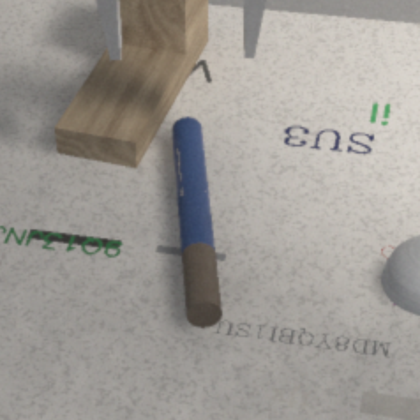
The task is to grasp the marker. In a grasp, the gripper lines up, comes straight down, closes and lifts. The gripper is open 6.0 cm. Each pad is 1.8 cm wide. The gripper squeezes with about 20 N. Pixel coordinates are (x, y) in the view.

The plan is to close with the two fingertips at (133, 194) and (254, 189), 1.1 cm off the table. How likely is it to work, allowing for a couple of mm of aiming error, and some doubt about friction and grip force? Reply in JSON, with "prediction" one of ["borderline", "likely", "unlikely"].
{"prediction": "borderline"}
